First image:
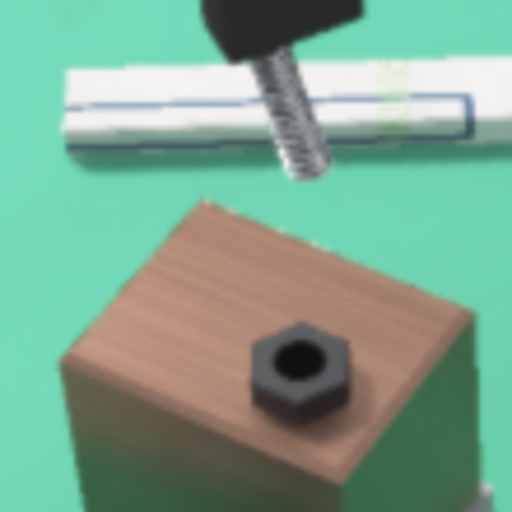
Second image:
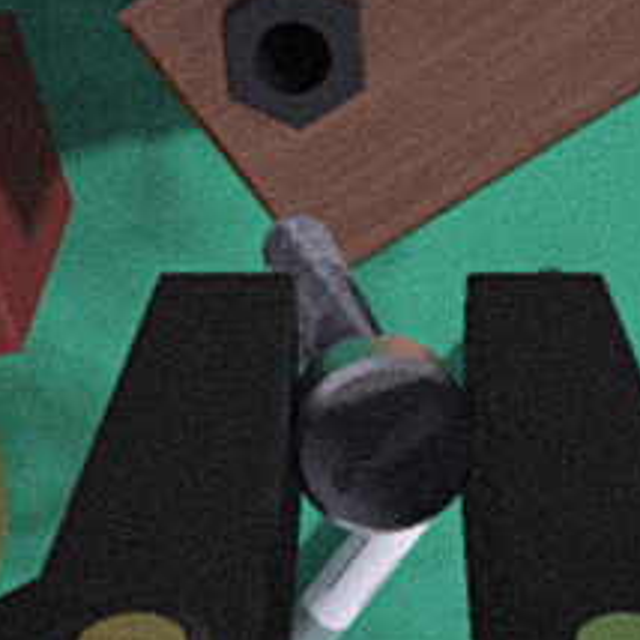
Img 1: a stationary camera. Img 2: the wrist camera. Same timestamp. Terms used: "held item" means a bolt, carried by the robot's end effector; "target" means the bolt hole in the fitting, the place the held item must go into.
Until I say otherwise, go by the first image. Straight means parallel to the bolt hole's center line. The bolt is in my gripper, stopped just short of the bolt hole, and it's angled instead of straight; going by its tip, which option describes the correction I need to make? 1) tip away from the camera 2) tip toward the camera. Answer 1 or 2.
1
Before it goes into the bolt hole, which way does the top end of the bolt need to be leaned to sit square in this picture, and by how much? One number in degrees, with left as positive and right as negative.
-12.1°
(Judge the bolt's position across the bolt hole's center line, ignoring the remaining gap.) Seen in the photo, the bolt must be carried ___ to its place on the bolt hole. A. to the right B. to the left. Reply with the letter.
B
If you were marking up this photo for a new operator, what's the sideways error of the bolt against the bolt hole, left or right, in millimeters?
Right, 3.7 mm
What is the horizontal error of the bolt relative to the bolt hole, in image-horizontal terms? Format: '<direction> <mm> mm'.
right 3.7 mm
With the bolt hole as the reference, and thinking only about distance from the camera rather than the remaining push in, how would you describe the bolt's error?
Further from the camera than the target
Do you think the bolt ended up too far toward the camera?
No
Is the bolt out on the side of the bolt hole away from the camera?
Yes
